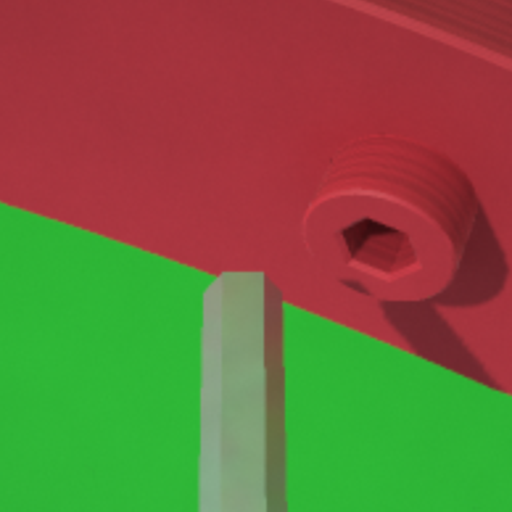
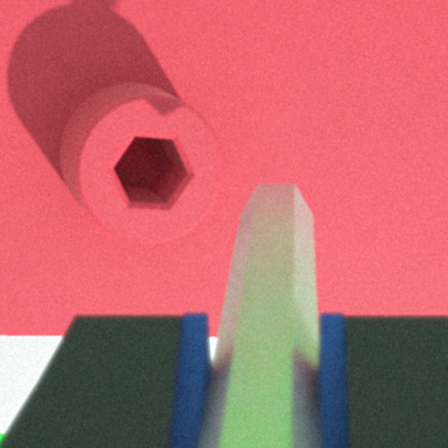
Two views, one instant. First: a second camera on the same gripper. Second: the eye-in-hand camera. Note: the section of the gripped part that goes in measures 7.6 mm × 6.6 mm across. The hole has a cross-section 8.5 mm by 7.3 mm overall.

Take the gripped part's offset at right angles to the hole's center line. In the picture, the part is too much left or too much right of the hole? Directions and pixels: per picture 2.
Too much right
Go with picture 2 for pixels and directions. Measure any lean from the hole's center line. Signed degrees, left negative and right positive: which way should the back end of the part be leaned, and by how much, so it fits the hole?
+21°
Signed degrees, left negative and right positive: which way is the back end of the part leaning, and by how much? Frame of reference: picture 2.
-21°
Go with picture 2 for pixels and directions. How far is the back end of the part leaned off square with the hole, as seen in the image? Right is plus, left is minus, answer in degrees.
-21°
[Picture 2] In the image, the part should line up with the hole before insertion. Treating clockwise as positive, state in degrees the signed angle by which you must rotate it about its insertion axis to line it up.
+8°
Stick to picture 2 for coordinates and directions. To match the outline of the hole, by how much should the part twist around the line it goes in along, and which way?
Clockwise, 8°.
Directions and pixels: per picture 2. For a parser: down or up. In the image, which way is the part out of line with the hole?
down
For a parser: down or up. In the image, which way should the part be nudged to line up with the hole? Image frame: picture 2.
up
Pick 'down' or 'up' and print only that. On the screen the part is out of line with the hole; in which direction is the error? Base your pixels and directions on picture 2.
down
